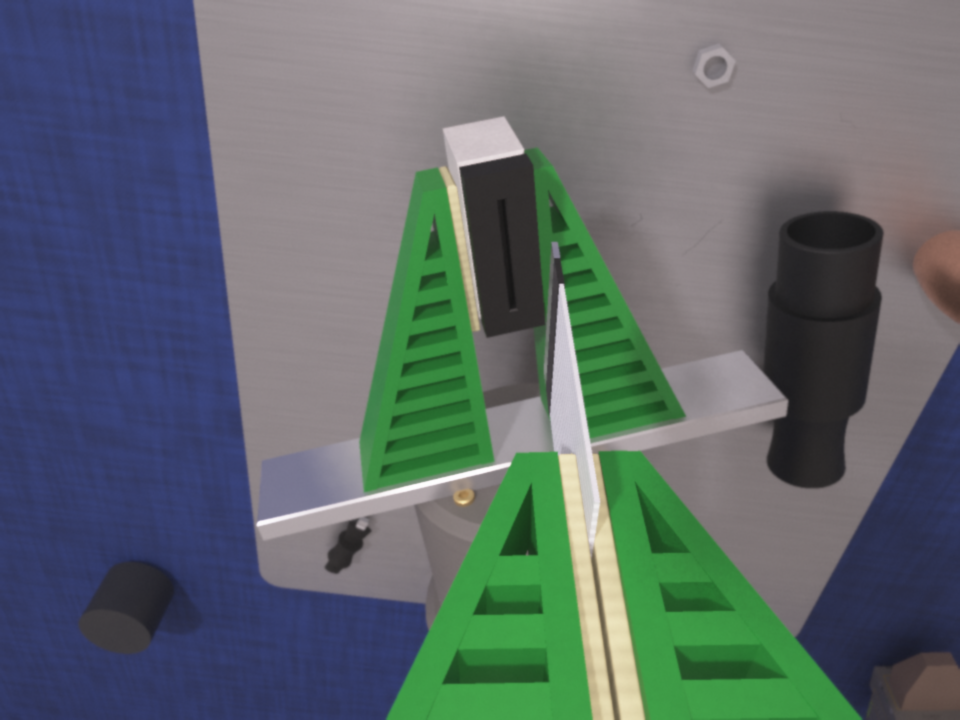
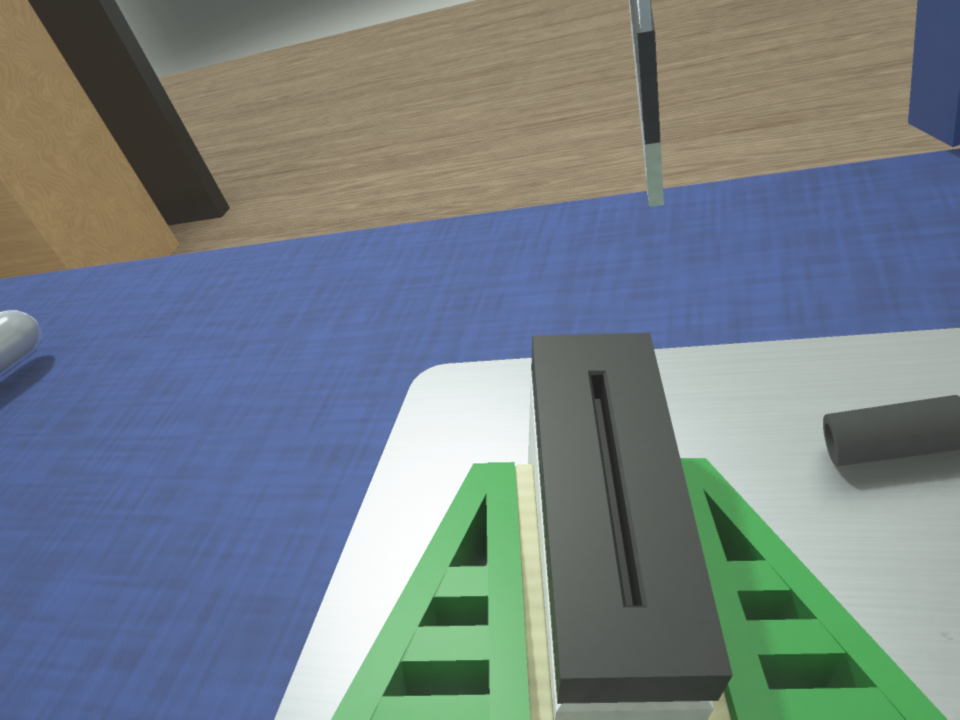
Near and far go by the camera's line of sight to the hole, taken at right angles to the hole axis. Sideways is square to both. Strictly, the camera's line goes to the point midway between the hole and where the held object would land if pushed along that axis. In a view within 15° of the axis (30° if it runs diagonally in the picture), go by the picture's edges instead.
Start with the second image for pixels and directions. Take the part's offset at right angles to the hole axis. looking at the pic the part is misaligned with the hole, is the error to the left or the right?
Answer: to the left
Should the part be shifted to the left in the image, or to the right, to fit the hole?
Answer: It should be shifted to the right.
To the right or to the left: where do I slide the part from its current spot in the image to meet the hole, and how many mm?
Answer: To the right, 2.1 mm
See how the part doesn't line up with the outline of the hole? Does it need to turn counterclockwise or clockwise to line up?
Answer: counterclockwise
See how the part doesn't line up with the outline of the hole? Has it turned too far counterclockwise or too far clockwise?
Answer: clockwise
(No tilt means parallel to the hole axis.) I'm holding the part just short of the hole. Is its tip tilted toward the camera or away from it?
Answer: Away from the camera.
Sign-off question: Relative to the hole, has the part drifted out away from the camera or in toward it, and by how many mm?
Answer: Out away from the camera, 8.9 mm
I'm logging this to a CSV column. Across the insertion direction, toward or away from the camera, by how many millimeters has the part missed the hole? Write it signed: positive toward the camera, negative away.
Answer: -8.9
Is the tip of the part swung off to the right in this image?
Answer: Yes.
